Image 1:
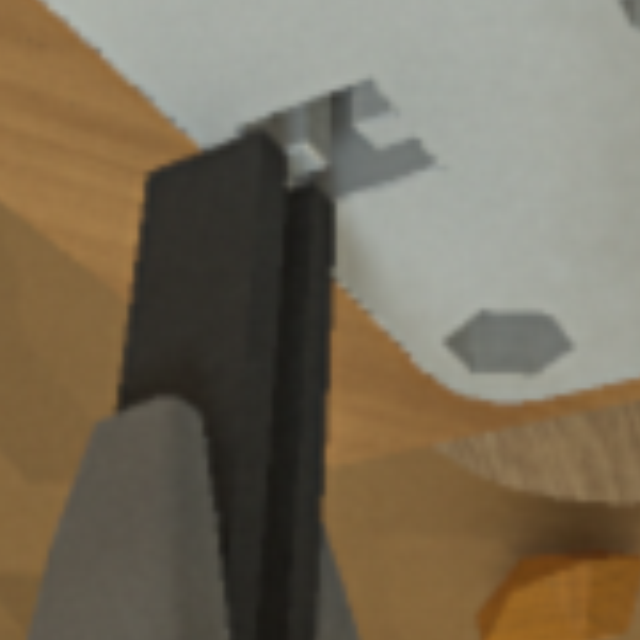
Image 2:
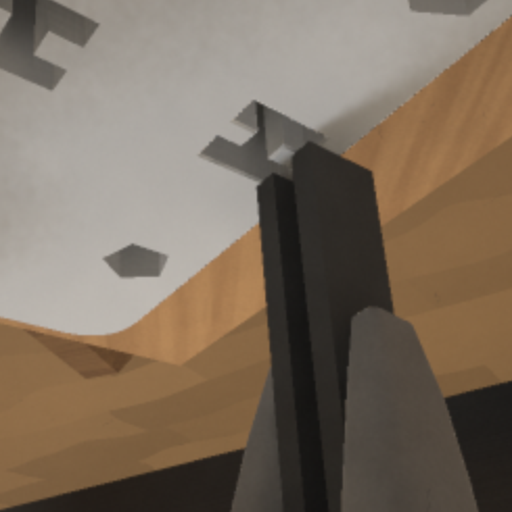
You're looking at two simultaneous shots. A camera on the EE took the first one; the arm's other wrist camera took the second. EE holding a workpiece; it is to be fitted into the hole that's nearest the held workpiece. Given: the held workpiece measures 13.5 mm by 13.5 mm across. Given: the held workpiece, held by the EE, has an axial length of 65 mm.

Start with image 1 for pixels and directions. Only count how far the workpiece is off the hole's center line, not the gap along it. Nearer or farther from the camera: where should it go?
nearer

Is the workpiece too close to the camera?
No.

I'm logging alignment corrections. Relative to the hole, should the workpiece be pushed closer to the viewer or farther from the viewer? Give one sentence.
It should be pushed closer to the viewer.

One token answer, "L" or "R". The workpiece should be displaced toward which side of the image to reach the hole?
R

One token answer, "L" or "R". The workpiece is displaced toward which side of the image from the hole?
L

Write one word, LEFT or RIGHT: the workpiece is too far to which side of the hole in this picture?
LEFT
